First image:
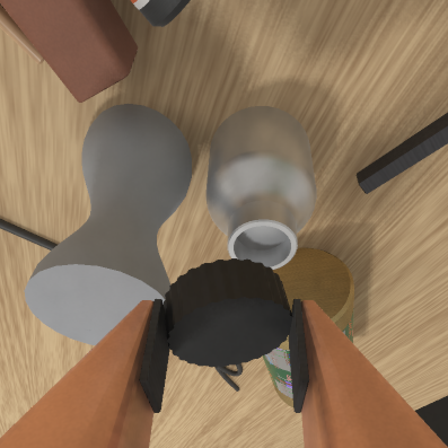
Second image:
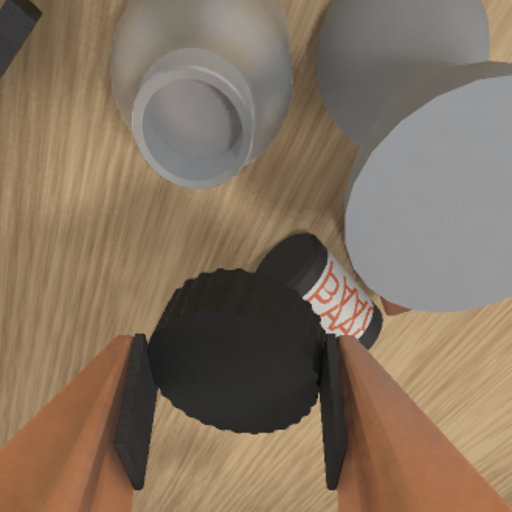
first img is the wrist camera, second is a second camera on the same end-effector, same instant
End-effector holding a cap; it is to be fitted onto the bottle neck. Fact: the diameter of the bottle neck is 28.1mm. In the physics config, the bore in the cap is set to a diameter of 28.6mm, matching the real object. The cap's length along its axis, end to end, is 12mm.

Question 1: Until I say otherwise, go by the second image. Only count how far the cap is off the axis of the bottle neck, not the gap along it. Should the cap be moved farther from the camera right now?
No
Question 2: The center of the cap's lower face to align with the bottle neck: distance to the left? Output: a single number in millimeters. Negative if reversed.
16
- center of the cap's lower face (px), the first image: [224, 300]
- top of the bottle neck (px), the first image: [262, 248]
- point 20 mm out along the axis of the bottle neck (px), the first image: [263, 287]
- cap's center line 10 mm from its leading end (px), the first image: [230, 329]
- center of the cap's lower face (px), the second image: [244, 337]
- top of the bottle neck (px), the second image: [192, 133]
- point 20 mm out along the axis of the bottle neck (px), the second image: [184, 176]
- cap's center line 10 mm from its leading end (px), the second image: [233, 371]
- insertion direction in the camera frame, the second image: [0.00, -0.76, 0.65]
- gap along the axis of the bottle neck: 44 mm
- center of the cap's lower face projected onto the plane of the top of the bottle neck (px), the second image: [248, 221]
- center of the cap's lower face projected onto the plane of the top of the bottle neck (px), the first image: [228, 200]
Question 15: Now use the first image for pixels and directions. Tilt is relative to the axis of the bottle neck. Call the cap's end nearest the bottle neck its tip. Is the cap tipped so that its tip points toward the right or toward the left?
Its tip points toward the left.
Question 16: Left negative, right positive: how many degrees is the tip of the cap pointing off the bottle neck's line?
-11°
